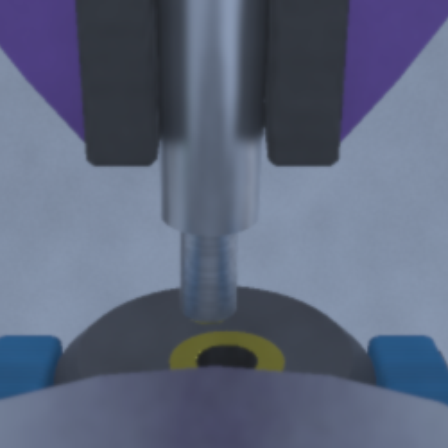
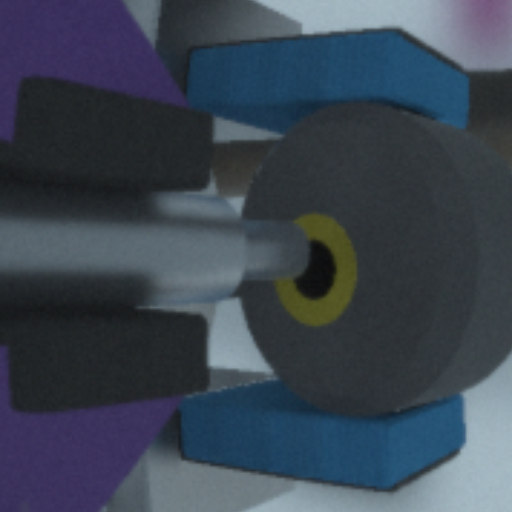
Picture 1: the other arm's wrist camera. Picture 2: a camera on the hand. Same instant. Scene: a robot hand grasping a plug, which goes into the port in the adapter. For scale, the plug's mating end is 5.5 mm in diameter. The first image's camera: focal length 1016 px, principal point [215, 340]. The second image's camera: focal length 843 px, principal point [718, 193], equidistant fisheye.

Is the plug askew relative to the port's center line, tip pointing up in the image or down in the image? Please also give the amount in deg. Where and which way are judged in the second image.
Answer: up, 1.0°
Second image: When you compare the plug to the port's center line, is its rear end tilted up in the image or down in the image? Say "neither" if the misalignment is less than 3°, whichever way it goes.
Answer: neither
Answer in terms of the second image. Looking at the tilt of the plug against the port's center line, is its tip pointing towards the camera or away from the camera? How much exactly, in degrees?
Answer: towards, 2.0°
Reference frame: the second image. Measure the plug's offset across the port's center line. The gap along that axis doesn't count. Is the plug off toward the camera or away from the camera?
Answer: toward the camera
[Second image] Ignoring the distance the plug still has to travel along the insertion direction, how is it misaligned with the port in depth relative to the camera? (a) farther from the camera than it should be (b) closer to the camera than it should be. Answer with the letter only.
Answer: b
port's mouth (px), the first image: [227, 360]
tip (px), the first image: [208, 314]
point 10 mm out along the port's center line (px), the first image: [227, 271]
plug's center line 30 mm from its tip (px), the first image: [213, 4]
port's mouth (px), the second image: [313, 269]
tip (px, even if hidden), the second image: [295, 250]
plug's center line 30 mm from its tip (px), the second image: [26, 245]
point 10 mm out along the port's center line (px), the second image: [246, 269]
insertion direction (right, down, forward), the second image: [0.23, 0.08, 0.97]
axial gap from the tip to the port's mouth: 5 mm
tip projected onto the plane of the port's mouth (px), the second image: [324, 251]
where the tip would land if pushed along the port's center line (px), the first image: [208, 353]
